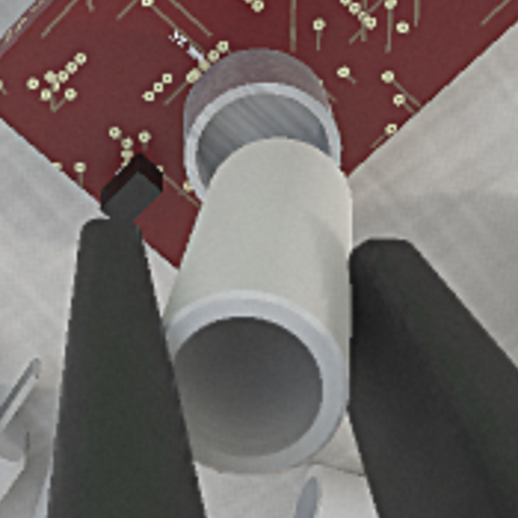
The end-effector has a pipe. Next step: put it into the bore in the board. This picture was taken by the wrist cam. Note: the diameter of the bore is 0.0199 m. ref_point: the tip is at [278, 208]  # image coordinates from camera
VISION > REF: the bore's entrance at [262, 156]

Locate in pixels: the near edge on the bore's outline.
[251, 94]

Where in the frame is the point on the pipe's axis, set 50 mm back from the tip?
[252, 348]

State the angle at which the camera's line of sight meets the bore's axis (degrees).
22°

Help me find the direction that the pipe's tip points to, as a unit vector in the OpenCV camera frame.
[0.23, -0.31, 0.92]

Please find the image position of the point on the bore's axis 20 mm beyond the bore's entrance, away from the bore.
[271, 209]

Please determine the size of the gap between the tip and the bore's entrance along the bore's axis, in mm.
27.3 mm

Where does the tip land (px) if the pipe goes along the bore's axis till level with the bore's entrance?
[265, 135]

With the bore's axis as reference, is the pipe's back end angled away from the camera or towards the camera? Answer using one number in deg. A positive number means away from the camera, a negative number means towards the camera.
-8

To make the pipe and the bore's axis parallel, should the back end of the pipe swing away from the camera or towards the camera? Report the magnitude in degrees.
Away, 8°

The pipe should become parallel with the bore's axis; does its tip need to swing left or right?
Left

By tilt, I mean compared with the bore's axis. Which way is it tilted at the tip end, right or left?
right

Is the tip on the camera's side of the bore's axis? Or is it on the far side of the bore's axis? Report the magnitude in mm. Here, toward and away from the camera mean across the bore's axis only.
Camera's side, 3.1 mm

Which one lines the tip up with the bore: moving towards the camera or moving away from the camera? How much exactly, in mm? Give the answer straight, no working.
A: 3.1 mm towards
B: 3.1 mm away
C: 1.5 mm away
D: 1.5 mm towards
B
